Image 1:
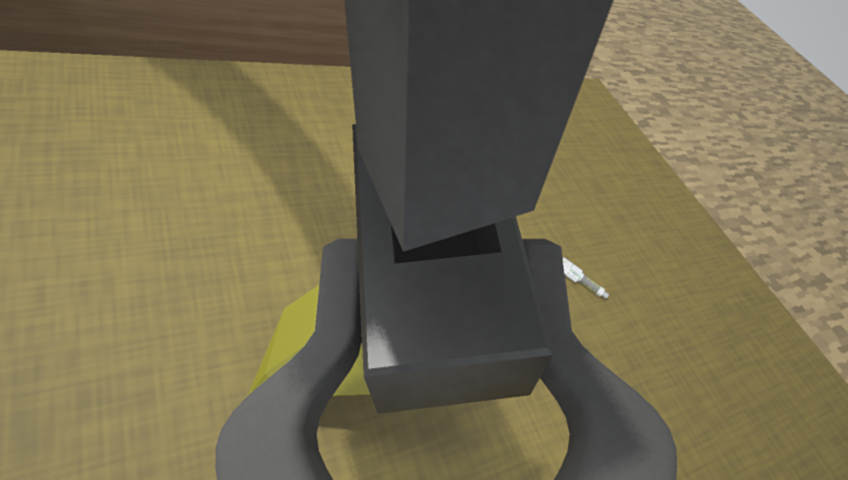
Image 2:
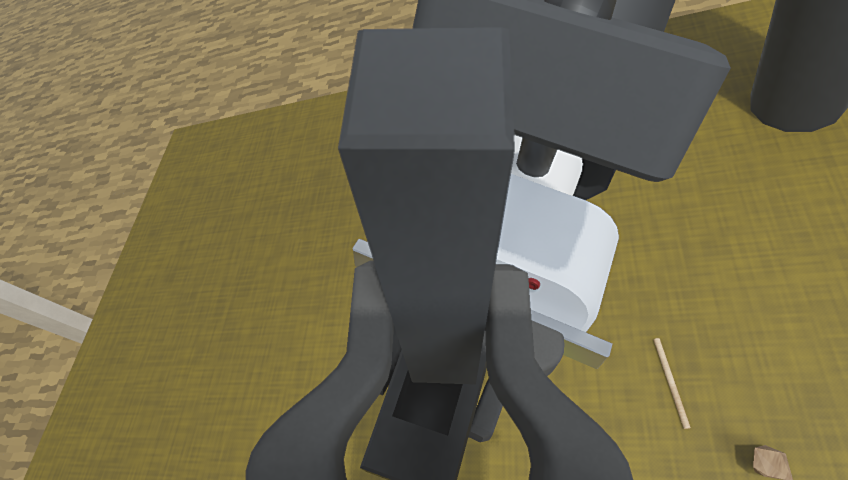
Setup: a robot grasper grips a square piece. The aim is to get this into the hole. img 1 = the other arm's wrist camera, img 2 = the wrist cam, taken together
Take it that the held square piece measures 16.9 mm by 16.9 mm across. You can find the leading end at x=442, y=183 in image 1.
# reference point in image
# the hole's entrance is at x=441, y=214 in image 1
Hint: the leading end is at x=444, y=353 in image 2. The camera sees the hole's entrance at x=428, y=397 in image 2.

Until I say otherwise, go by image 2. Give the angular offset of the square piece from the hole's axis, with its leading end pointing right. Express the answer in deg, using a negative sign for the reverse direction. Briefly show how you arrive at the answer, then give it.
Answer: Leading end at x=444, y=353
50 mm back along its center line: x=440, y=277
If it were straight, that would be at x=457, y=282
The difference has a component of 16.7 px left
At about 5.32 px/mm, that's 16.7 / 5.32 = 3.1 mm
Its tail end leans asin(3.1 / 50) = 4° that way, so its leading end points right
Answer: 4
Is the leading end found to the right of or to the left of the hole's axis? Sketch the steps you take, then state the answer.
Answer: Leading end at x=444, y=353, hole at x=428, y=397
Gap along the axis ≈ 19.3 mm
Pushed straight in, it lands at x=441, y=369
Its miss has a component of 13.2 px right
Scale that way ≈ 3.26 px/mm
Offset = 13.2 / 3.26 = 4.0 mm
Answer: Right
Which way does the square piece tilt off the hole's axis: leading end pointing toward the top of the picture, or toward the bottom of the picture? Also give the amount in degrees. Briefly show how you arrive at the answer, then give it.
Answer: Leading end at x=444, y=353
50 mm back along its center line: x=440, y=277
If it were straight, that would be at x=457, y=282
The difference has a component of 4.3 px toward the top of the picture
At about 4.91 px/mm, that's 4.3 / 4.91 = 0.9 mm
Its tail end leans asin(0.9 / 50) = 1° that way, so its leading end points toward the bottom of the picture
Answer: Down, 1°
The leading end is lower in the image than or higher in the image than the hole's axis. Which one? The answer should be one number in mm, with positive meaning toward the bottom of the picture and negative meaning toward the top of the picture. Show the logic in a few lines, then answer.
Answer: Leading end at x=444, y=353, hole at x=428, y=397
Gap along the axis ≈ 19.3 mm
Pushed straight in, it lands at x=441, y=369
Its miss has a component of 27.5 px toward the top of the picture
Scale that way ≈ 3.32 px/mm
Offset = 27.5 / 3.32 = 8.3 mm
Answer: -8.3
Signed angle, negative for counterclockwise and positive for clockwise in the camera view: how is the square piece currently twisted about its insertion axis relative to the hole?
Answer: -15°
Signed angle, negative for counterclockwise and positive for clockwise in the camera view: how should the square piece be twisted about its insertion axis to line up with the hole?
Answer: 15°
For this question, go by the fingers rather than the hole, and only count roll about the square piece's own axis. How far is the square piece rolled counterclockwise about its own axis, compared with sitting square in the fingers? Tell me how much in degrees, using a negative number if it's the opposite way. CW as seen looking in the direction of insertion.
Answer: -1
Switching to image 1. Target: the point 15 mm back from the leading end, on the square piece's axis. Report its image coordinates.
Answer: x=453, y=88
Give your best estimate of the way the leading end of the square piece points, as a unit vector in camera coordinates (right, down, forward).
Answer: [-0.05, 0.56, 0.83]
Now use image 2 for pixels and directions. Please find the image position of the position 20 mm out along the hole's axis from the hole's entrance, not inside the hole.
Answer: x=430, y=383
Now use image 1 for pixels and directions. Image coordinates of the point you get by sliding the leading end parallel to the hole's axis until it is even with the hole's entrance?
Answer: x=440, y=261
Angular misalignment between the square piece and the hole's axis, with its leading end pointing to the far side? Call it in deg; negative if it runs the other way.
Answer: -1
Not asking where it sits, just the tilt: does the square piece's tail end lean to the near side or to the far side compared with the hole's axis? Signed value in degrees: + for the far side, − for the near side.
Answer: 1
